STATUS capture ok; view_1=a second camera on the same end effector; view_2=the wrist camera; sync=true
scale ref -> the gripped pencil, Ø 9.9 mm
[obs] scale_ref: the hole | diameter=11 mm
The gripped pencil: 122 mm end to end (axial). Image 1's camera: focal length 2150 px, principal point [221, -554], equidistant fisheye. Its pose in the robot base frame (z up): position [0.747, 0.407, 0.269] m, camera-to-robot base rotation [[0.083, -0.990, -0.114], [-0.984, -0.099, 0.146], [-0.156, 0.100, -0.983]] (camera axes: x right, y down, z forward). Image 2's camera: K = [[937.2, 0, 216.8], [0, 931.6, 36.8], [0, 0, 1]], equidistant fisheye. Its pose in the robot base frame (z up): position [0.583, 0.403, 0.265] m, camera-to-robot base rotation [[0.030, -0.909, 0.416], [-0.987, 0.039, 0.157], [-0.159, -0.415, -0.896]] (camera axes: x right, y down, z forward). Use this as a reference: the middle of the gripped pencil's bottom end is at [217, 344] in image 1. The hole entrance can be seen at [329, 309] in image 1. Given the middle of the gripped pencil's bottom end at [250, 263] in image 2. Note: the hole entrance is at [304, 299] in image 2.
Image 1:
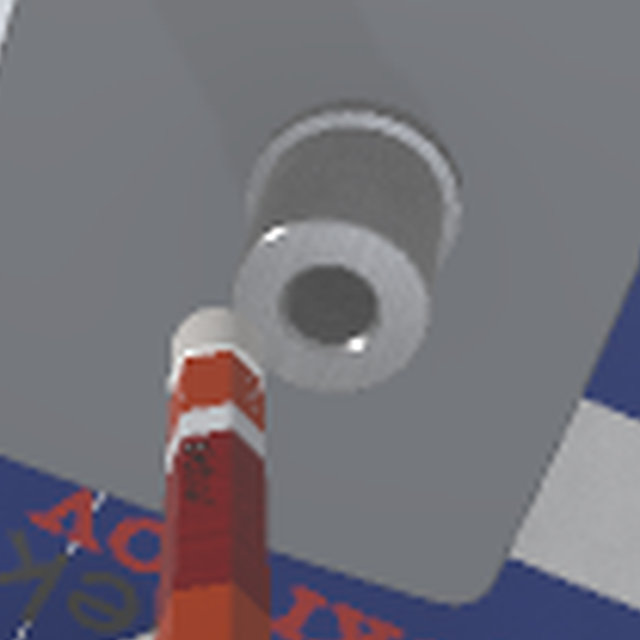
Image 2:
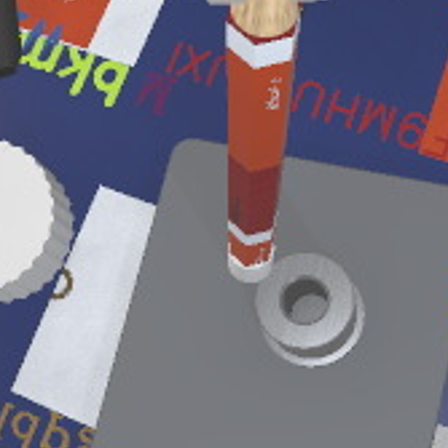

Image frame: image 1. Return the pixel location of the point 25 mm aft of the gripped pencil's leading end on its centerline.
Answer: [215, 440]
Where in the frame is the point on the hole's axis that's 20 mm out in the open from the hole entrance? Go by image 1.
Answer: [309, 392]
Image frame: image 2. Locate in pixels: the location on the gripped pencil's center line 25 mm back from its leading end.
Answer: [252, 225]
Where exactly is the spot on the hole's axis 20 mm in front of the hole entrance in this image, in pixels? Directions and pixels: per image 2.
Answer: [298, 286]
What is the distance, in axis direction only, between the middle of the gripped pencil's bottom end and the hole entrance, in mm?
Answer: 21.2
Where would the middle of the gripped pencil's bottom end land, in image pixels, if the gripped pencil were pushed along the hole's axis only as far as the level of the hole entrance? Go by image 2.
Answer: [261, 279]
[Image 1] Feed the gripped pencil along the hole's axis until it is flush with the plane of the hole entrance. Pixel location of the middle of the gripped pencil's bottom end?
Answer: [245, 259]
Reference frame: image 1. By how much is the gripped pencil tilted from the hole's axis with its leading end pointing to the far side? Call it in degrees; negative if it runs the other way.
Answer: 8.3
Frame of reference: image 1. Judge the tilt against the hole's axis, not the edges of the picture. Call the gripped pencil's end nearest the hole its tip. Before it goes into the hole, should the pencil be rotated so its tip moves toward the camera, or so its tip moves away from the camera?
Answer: It should be rotated so its tip moves toward the camera.
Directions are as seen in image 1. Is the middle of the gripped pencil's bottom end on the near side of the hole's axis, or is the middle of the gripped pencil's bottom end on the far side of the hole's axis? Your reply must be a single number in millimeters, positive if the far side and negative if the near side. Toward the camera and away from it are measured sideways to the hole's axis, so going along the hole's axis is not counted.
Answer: -3.7
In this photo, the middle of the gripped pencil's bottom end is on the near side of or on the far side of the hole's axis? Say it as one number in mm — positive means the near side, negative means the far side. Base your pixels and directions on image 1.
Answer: 3.7
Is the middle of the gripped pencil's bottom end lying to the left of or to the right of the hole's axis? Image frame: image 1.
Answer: Left
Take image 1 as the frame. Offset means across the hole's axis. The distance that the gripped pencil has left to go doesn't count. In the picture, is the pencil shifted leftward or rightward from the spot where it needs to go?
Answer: It's shifted leftward.
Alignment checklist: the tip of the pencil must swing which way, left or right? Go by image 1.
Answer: right
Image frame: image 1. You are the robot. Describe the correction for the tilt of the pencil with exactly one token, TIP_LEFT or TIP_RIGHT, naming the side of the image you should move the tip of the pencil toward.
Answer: TIP_RIGHT
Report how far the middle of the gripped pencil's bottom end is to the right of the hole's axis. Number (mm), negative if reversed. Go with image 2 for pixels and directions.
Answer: -10.6
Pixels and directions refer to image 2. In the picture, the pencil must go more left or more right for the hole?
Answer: More right
